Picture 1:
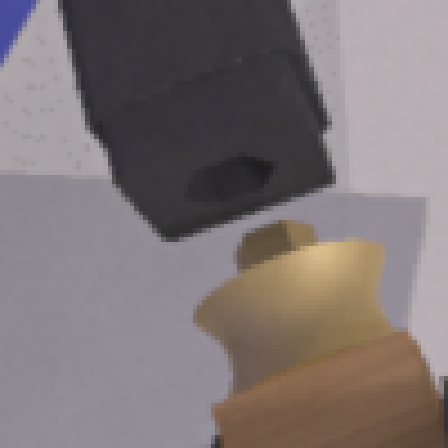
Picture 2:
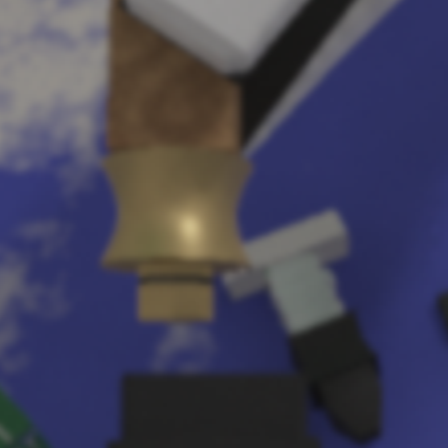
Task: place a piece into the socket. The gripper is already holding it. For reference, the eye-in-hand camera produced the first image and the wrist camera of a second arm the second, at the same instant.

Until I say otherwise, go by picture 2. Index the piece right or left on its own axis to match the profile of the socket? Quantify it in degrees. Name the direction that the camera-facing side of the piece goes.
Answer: left, 1 degree
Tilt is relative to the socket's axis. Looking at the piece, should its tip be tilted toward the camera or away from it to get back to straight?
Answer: toward
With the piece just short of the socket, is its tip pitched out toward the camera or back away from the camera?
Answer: Back away from the camera
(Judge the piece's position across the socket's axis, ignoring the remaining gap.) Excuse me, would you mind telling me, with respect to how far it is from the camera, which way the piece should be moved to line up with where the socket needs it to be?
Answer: Farther from the camera
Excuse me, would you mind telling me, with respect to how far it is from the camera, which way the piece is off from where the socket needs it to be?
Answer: Too near the camera
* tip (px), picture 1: (272, 238)
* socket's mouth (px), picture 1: (229, 180)
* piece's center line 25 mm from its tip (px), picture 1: (335, 422)
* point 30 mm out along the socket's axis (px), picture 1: (294, 405)
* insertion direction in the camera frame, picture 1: [-0.28, -0.89, 0.37]
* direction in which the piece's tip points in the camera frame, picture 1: [-0.31, -0.87, 0.37]
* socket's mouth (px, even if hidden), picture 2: (220, 375)
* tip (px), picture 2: (176, 321)
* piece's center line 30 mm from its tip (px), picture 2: (179, 90)
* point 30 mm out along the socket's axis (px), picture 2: (223, 147)
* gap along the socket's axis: 6.8 mm
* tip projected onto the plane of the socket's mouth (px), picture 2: (175, 375)
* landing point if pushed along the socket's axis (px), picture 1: (258, 191)
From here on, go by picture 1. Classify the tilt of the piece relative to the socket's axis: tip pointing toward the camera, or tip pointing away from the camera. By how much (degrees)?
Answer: 0 degrees
